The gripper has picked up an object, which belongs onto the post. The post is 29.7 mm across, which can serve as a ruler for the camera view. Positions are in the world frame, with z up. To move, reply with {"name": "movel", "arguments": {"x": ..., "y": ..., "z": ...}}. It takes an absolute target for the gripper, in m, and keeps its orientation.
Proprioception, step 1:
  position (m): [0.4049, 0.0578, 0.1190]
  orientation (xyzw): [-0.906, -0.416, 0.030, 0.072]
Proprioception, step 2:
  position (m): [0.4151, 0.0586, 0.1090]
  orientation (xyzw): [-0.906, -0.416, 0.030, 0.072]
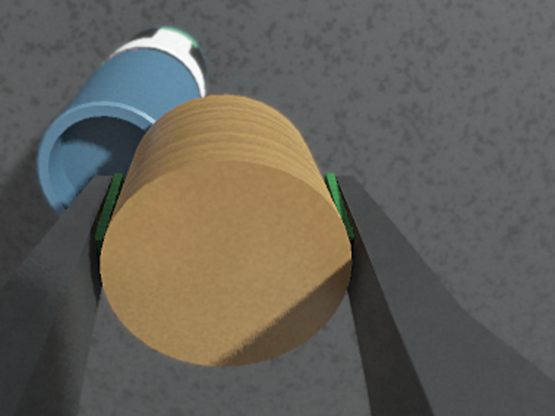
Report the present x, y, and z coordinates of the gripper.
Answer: [0.4151, 0.0586, 0.1090]
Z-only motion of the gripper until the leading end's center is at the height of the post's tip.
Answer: {"name": "movel", "arguments": {"x": 0.4151, "y": 0.0586, "z": 0.1055}}
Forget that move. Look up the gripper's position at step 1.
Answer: [0.4049, 0.0578, 0.1190]
